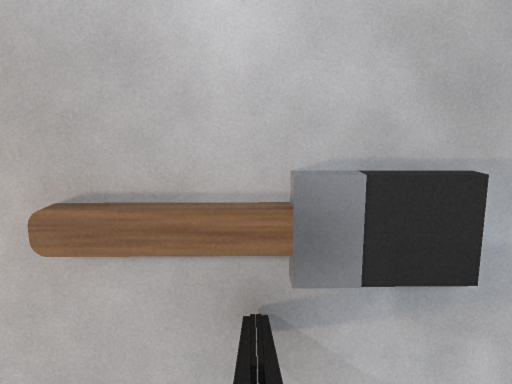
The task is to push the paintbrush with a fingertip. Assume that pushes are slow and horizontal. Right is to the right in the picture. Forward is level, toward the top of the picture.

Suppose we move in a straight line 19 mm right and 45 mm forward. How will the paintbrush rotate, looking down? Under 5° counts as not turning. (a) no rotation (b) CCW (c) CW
a
